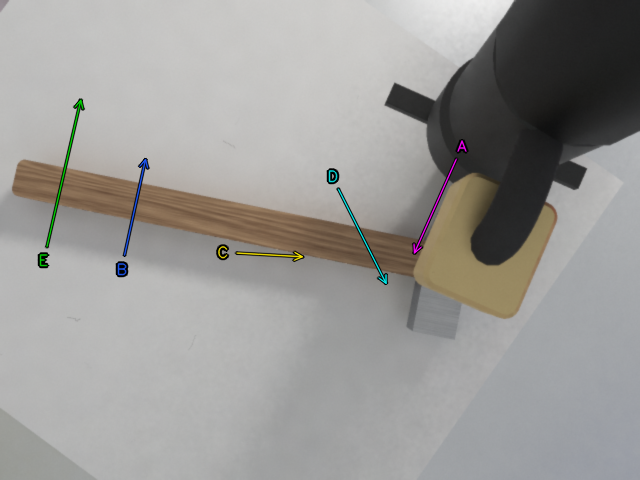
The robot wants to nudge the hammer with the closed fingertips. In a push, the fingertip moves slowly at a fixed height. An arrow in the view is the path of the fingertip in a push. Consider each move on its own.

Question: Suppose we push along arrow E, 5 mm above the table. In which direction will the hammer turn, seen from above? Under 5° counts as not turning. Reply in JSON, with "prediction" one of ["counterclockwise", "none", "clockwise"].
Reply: {"prediction": "clockwise"}

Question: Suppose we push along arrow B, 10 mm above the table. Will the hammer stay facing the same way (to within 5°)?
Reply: No

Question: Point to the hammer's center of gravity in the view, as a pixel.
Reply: (409, 262)
